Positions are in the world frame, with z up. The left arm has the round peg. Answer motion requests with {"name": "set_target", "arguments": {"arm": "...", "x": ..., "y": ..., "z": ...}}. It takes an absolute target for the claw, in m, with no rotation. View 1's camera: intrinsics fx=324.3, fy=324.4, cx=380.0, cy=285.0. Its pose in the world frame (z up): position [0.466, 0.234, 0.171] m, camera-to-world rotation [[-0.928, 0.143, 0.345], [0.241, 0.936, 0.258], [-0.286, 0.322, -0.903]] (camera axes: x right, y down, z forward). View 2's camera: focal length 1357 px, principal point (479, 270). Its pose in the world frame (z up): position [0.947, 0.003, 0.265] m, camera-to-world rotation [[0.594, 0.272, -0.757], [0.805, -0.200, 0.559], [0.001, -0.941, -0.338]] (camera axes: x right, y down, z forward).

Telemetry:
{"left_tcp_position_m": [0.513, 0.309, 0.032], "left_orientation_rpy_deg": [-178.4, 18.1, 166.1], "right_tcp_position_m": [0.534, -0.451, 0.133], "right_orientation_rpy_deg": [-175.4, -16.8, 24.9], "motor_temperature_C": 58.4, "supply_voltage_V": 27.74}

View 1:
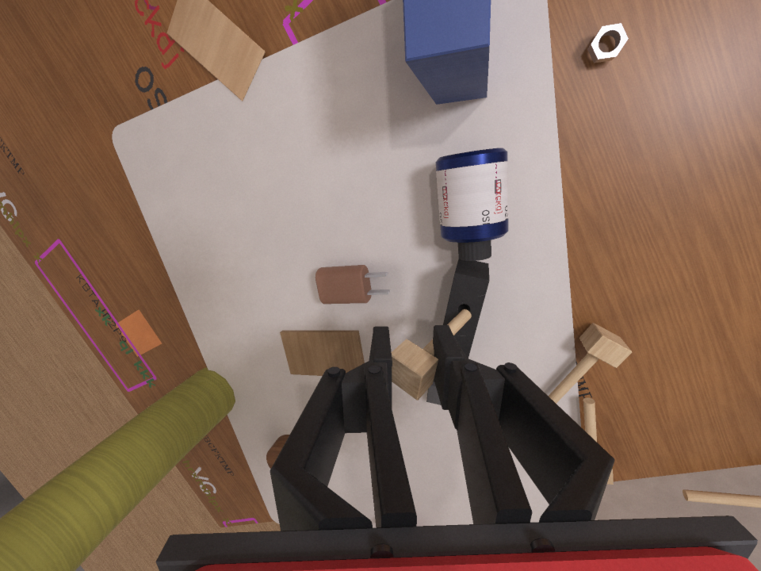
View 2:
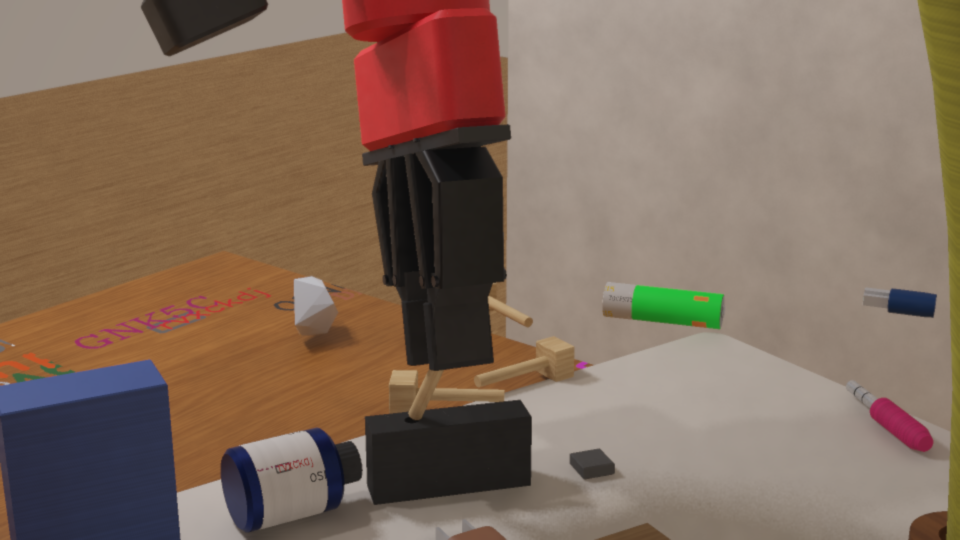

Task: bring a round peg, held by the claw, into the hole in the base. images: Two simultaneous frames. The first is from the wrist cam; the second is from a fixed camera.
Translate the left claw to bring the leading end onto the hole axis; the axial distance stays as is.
{"name": "set_target", "arguments": {"arm": "left", "x": 0.514, "y": 0.307, "z": 0.032}}
